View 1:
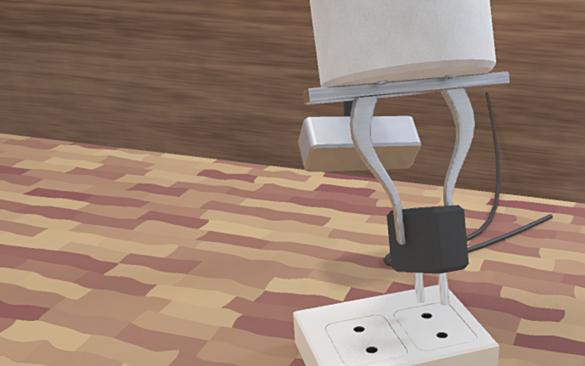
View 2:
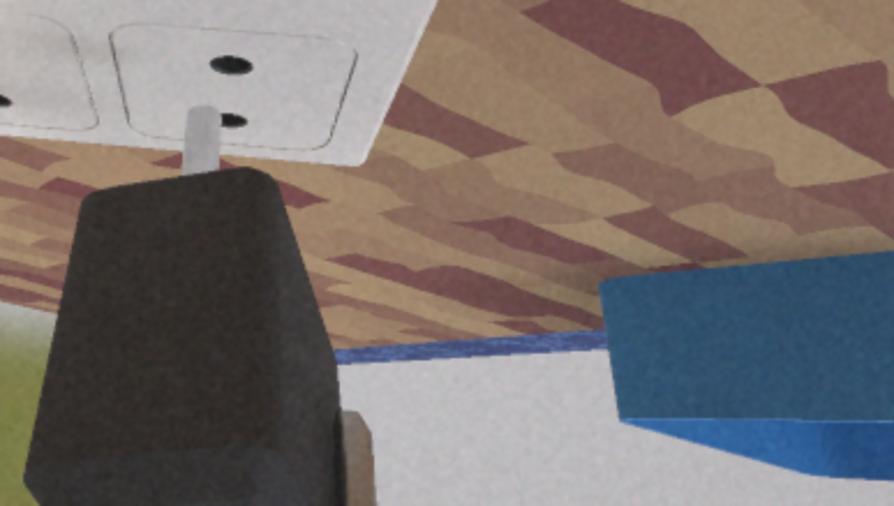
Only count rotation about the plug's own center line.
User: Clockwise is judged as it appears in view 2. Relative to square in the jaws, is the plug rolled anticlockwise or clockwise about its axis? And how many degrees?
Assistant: 17° anticlockwise
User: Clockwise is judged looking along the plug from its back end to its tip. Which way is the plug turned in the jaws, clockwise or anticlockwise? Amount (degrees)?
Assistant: 17° anticlockwise
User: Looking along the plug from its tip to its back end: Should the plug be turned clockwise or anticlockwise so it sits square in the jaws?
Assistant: Anticlockwise
